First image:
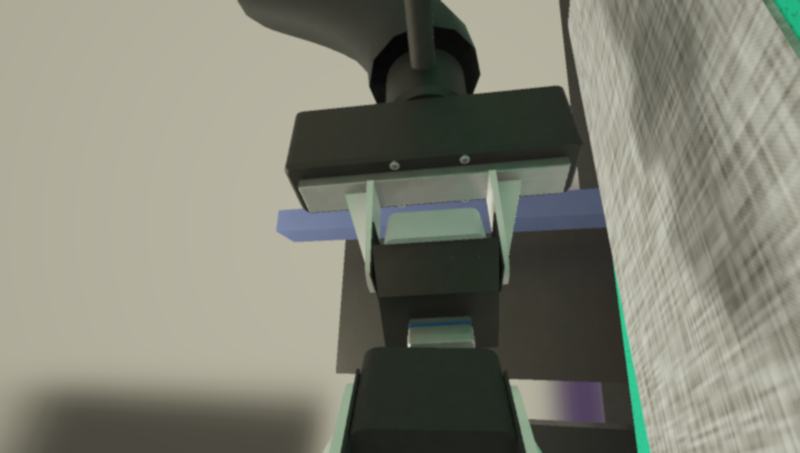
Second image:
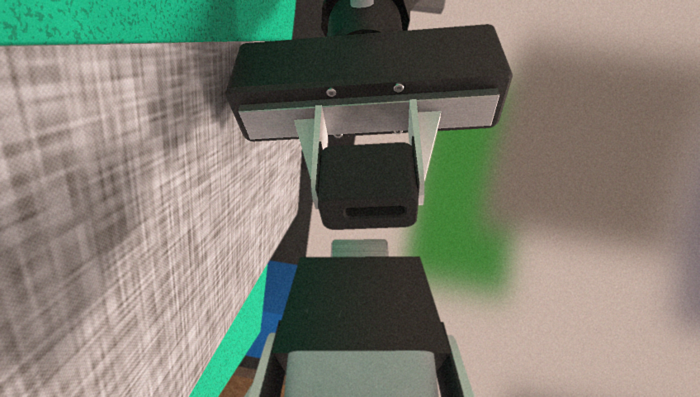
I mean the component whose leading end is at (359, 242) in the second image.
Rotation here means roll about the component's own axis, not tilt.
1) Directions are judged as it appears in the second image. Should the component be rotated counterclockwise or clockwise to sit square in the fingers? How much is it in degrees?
Clockwise, 1°

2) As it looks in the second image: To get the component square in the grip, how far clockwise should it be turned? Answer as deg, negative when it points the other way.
1

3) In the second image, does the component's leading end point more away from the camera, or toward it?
Away

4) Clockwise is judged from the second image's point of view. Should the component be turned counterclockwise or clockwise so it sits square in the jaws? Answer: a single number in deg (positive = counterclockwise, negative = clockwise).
-1
